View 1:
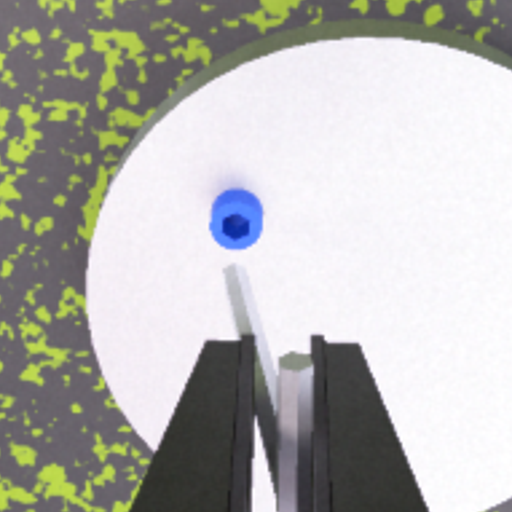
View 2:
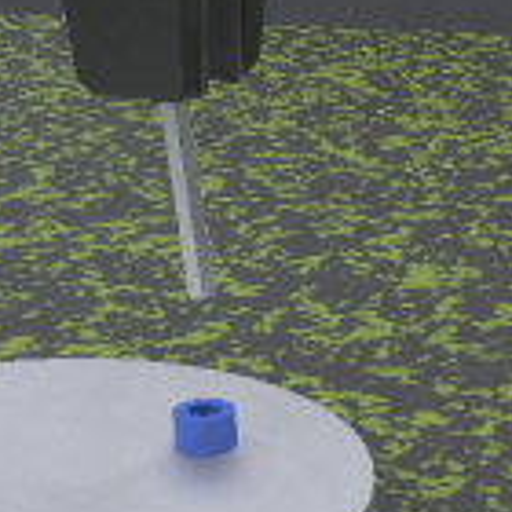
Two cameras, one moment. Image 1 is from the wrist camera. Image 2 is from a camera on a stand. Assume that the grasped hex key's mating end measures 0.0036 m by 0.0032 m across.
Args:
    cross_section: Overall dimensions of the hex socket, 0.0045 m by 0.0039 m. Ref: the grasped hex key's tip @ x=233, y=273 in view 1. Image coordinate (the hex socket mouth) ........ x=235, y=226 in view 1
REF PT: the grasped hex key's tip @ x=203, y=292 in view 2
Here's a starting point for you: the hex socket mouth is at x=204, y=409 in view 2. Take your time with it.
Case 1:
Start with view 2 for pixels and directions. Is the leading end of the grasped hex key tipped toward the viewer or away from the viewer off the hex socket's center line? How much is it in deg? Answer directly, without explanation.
away, 8 degrees
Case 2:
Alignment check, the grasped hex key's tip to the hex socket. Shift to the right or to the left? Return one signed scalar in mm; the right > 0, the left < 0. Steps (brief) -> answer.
Leading end at x=203, y=292, hex socket at x=204, y=409
Gap along the axis ≈ 14.7 mm
Pushed straight in, it lands at x=207, y=411
Its miss has a component of 3.2 px to the right
Scale that way ≈ 8.49 px/mm
Offset = 3.2 / 8.49 = 0.4 mm
Answer: -0.4
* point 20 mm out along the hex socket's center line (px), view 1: x=229, y=298
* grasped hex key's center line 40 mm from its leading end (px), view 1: x=285, y=468
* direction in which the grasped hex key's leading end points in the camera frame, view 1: [-0.17, -0.31, 0.93]
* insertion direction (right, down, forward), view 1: [0.00, -0.30, 0.95]
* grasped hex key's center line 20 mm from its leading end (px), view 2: x=179, y=136
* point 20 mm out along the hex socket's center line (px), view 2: x=198, y=247
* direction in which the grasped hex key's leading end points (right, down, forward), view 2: [0.11, 0.94, 0.32]
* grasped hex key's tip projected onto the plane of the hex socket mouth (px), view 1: x=238, y=222
